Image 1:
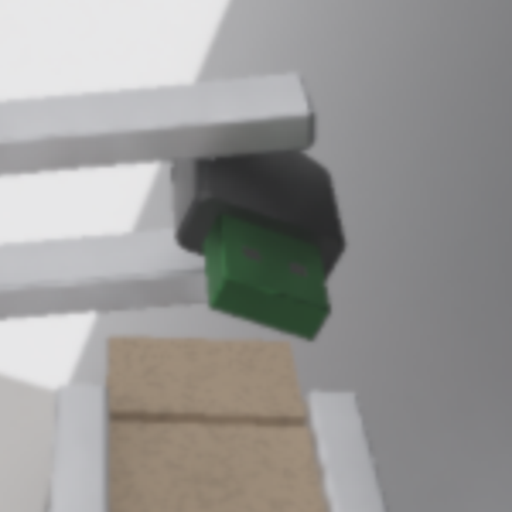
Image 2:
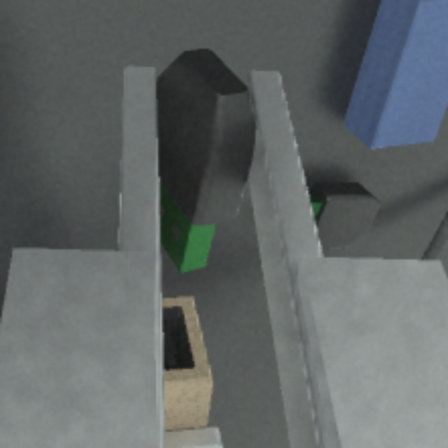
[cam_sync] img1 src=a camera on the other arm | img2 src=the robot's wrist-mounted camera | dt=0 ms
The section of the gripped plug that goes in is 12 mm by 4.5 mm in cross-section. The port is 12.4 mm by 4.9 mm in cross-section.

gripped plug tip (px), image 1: [270, 310]
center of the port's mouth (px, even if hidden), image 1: [195, 378]
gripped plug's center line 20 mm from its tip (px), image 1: [255, 205]
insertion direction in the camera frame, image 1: [0.00, 0.56, -0.83]
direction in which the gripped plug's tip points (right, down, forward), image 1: [0.00, 0.64, -0.76]
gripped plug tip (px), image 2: [174, 244]
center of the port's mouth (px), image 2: [173, 337]
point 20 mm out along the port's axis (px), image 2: [181, 245]
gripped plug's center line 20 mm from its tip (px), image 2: [197, 144]
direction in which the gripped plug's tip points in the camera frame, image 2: [-0.14, 0.82, 0.55]
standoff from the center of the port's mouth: 12.1 mm
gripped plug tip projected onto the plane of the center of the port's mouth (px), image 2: [170, 297]
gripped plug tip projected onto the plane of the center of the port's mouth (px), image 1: [282, 374]

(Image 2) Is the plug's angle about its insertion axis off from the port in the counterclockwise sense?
Yes.

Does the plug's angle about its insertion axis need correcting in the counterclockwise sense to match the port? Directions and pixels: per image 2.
No.

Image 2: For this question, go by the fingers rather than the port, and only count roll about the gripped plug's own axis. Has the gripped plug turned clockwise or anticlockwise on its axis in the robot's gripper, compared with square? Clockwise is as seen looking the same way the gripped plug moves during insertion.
anticlockwise

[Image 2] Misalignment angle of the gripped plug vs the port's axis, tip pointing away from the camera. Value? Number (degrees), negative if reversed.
-1

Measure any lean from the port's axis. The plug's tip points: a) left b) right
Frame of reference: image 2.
a

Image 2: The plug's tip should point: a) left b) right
b

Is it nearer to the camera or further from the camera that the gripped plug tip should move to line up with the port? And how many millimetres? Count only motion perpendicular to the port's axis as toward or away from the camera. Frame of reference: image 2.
8.2 mm nearer

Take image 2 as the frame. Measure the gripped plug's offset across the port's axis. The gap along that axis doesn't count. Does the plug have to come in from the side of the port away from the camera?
Yes
